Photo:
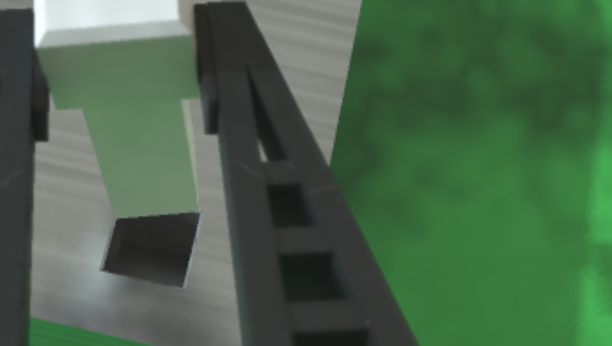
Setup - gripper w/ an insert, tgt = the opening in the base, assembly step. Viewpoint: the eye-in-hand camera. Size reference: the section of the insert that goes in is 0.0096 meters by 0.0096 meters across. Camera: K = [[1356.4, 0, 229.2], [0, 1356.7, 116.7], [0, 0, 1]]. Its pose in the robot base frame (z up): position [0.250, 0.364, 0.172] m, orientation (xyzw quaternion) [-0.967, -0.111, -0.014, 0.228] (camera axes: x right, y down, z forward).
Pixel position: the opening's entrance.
(152, 240)
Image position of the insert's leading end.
(155, 177)
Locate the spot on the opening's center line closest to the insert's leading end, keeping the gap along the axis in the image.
(155, 202)
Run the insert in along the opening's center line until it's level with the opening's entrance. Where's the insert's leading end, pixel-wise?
(152, 216)
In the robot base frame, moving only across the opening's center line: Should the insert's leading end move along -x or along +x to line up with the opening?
+x
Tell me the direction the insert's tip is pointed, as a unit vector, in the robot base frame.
[0.13, 0.00, -0.99]
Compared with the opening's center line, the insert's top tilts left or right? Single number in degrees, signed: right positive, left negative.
-7
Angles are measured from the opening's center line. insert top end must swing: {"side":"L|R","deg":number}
{"side":"R","deg":7}
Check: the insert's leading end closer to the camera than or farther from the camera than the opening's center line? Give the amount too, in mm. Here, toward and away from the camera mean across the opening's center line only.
3.2 mm farther
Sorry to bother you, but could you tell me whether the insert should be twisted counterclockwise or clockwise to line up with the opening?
Clockwise
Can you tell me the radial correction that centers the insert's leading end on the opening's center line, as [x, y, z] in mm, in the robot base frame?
[0.8, -3.1, 0.0]
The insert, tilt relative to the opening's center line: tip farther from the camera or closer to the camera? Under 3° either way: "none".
none
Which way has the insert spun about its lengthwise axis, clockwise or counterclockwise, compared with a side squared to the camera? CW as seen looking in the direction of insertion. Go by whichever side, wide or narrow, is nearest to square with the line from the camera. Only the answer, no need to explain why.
Clockwise
